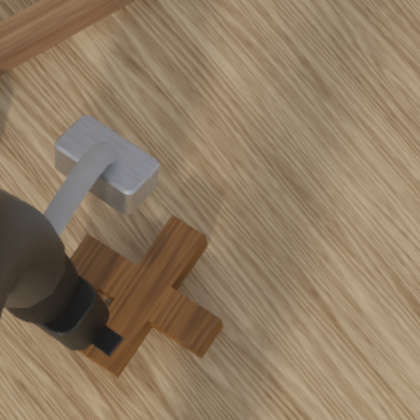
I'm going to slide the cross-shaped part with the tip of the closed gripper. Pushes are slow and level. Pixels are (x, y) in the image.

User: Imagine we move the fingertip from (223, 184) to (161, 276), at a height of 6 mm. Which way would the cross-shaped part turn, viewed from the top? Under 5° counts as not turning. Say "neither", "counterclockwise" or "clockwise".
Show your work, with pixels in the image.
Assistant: In the image, it goes mostly down.
The center of mass is at (145, 296).
The push's line passes through the center of mass.
Pushing down, through the center of mass, slides it with almost no turn.
Answer: neither
